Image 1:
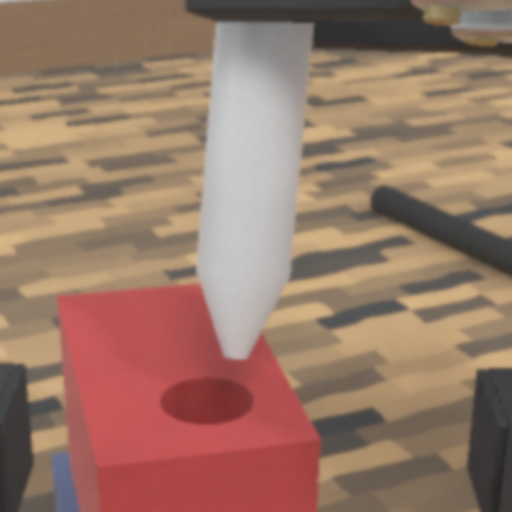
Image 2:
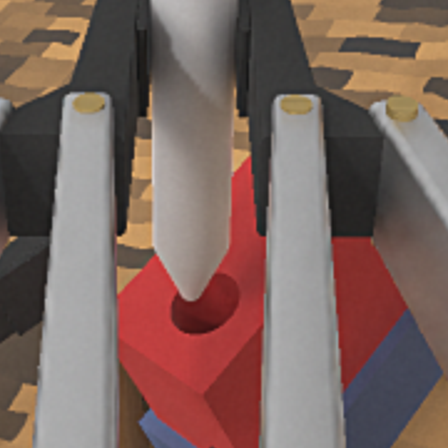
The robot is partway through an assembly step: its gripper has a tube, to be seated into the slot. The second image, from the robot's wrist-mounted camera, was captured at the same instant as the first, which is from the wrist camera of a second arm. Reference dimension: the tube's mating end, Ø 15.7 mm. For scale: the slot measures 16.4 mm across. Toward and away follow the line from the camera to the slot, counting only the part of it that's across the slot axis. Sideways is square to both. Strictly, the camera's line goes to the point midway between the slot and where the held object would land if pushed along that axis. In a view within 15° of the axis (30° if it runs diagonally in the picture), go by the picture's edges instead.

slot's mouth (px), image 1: (207, 400)
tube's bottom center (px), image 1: (235, 357)
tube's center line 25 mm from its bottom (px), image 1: (248, 207)
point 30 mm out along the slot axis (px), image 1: (205, 239)
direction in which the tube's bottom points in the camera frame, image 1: [-0.09, 0.99, 0.14]
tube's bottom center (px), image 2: (191, 294)
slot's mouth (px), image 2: (204, 302)
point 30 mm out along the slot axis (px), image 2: (154, 211)
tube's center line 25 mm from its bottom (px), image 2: (192, 198)
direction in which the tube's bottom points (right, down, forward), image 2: [-0.02, 0.89, 0.45]
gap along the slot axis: 9.9 mm
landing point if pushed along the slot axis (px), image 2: (207, 322)
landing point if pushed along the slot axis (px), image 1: (235, 407)
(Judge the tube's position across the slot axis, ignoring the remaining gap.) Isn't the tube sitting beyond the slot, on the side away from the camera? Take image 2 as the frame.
No
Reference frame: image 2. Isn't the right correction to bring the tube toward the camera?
No
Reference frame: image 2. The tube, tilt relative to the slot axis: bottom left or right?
left
